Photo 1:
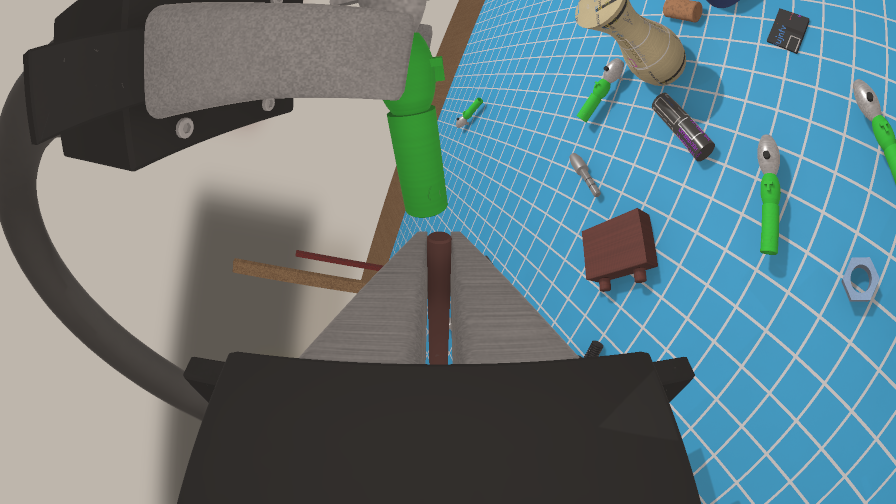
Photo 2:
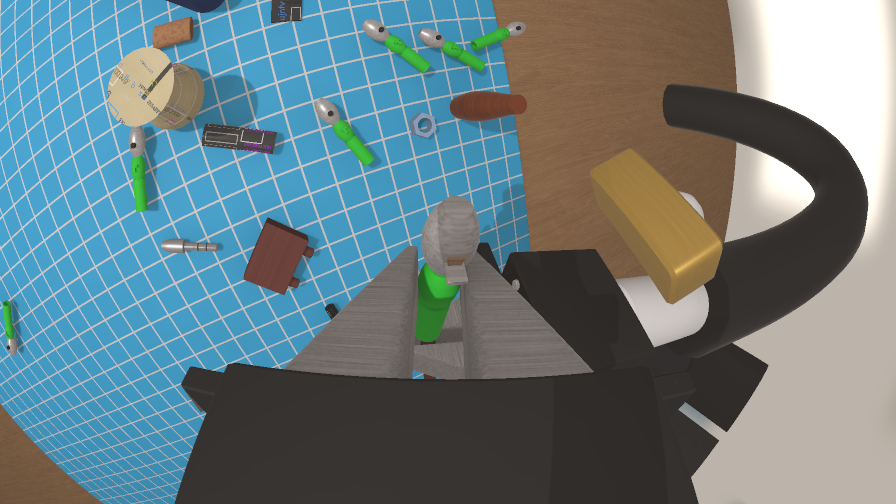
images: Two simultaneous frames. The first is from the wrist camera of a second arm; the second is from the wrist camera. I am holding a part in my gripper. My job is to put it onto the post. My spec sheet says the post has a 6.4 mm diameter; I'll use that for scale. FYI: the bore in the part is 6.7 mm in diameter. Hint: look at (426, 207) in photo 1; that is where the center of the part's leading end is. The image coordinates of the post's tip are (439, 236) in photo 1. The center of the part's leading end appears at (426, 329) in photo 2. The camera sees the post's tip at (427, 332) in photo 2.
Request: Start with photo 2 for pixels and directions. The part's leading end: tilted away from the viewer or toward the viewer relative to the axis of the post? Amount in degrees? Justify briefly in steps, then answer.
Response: Leading end at (426, 329)
50 mm back along its center line: (448, 245)
If it were straight, that would be at (421, 230)
The difference has a component of 14.4 px toward the viewer
At about 2.63 px/mm, that's 14.4 / 2.63 = 5.5 mm
Its rear end leans asin(5.5 / 50) = 6° that way, so its leading end points away from the viewer
Final answer: 6 deg away

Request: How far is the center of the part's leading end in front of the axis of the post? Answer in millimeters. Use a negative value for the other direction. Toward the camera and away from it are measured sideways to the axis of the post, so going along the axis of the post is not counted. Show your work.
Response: Photo 2: leading end at (426, 329), post at (427, 332)
Photo 1: leading end at (426, 207), post at (439, 236)
Let g be the gap along the axis, d the offset away from photo 2's camera, and s the offset to the right in photo 2
s ≈ -0.2 mm
In photo 2 it looks 1.2 mm out along the axis: 0.51 g + 0.86 d = 1.2
In photo 1 it looks 7.2 mm out along the axis: 0.88 g - 0.06 d - 0.46 s = 7.2
Solving: g = 7.9 mm, d = -3.3 mm
Final answer: 3.3

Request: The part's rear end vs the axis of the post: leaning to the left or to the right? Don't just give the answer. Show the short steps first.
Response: Leading end at (426, 329)
50 mm back along its center line: (448, 245)
If it were straight, that would be at (421, 230)
The difference has a component of 25.2 px to the right
At about 3.84 px/mm, that's 25.2 / 3.84 = 6.6 mm
Its rear end leans asin(6.6 / 50) = 8° that way, so its leading end points to the left
Final answer: right
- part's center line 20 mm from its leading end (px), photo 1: (414, 129)
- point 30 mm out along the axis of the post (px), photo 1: (439, 117)
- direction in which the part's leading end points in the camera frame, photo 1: [0.12, 0.78, 0.62]
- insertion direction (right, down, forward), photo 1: [0.00, 0.85, 0.53]
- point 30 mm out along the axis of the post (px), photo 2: (425, 286)
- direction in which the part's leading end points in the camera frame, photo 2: [-0.14, 0.60, 0.79]
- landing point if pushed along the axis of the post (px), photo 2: (427, 339)
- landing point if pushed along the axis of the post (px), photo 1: (427, 235)

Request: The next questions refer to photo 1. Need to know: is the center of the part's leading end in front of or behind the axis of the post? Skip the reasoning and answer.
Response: behind

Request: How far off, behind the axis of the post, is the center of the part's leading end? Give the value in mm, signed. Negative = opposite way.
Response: 0.7

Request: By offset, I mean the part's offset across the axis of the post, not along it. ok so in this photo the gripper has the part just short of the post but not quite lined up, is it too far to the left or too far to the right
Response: too far to the left

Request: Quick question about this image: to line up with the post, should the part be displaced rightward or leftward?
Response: It should be displaced rightward.

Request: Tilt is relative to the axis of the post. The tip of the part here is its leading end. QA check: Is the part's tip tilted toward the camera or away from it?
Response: The tip is tilted 7° away from the camera.

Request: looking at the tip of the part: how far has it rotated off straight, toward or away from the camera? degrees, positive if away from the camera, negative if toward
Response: +7°
